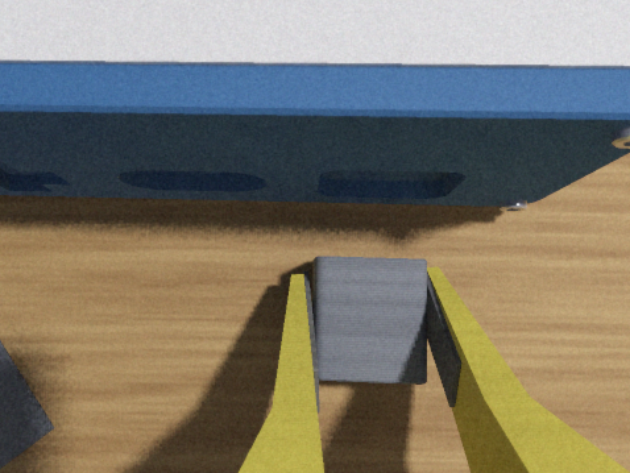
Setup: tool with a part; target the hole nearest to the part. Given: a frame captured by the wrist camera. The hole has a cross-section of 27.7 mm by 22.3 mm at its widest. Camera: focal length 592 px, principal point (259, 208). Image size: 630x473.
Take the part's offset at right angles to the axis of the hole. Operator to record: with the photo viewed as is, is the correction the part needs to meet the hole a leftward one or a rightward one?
Rightward
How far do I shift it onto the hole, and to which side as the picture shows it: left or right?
4.2 mm to the right
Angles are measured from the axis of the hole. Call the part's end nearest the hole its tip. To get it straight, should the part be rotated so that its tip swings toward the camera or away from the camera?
Away from the camera
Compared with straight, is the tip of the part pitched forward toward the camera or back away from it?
The tip is pitched forward toward the camera.
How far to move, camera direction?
10.7 mm toward the camera.
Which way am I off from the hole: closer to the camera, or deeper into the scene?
Deeper into the scene.
